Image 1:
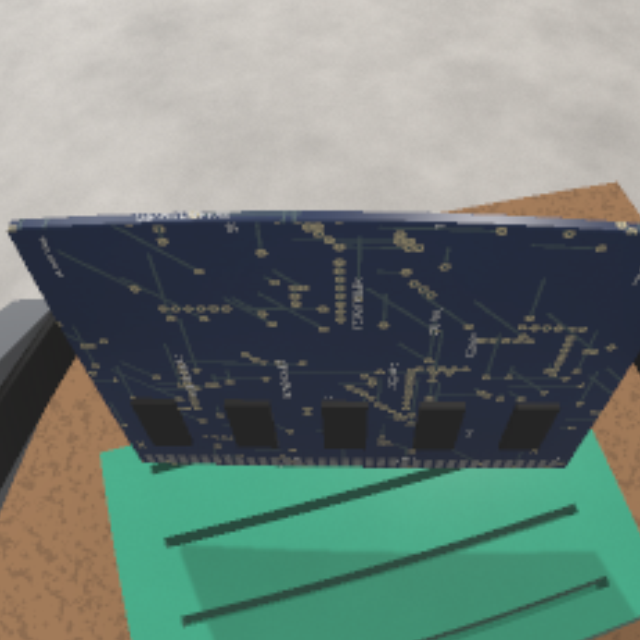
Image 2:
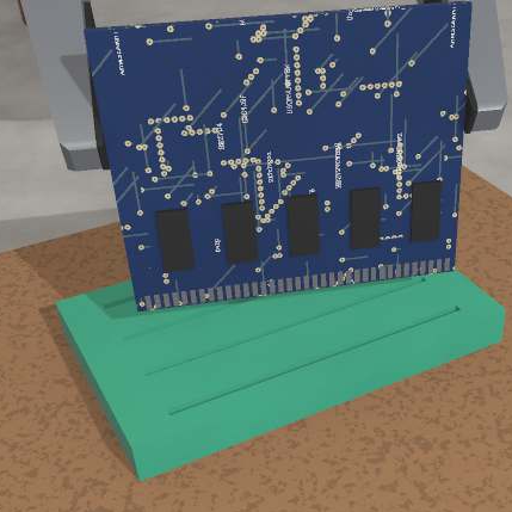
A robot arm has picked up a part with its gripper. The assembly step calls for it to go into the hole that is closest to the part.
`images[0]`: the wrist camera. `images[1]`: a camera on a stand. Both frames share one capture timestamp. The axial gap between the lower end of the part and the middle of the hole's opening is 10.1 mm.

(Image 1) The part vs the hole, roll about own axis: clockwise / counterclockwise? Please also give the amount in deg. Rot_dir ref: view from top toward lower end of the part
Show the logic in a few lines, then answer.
Across its lower end, its midline runs from [151, 459] to [556, 464]
Matched to the hole, that would run from [152, 516] to [541, 410]
So it's rolled about 17° clockwise
=> Clockwise, 17°

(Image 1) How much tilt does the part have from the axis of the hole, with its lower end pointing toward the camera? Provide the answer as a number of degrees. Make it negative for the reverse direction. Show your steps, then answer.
If it were straight, the part would be seen about 25° from end-on
It's seen about 23° from end-on
Its top leans 25 - 23 = 2° toward the camera, so its lower end points away from the camera
=> -2

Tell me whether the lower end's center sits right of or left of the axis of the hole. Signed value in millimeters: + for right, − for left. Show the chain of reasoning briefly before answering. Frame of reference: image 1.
Lower end at [353, 463], hole at [363, 492]
Gap along the axis ≈ 10.1 mm
Pushed straight in, it lands at [353, 486]
Its miss has a component of 10.2 px left
Scale that way ≈ 5.42 px/mm
Offset = 10.2 / 5.42 = 1.9 mm
=> -1.9

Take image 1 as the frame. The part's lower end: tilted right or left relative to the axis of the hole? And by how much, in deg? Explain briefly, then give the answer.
Lower end at [353, 463]
50 mm back along its center line: [355, 288]
If it were straight, that would be at [359, 279]
The difference has a component of 2.8 px left
At about 8.84 px/mm, that's 2.8 / 8.84 = 0.3 mm
Its top leans asin(0.3 / 50) = 0° that way
=> 0°

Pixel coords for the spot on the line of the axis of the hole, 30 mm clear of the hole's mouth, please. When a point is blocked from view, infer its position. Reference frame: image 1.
[367, 414]

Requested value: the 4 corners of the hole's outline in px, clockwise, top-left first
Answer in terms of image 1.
[169, 536], [539, 436], [543, 445], [172, 546]

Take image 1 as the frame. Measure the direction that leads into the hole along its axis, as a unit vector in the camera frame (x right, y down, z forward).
[-0.01, 0.51, 0.86]

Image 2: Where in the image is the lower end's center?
[300, 289]

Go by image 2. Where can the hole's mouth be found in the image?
[294, 322]

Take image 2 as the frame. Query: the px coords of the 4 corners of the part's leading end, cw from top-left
[144, 307], [446, 269], [448, 272], [144, 311]

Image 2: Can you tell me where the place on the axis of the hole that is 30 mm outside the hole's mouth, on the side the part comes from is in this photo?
[286, 212]

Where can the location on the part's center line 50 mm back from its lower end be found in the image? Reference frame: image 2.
[288, 77]

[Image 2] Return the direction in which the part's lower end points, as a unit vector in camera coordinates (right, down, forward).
[0.01, 0.81, 0.59]

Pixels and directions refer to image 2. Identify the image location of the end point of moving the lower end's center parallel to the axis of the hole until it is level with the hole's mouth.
[302, 324]
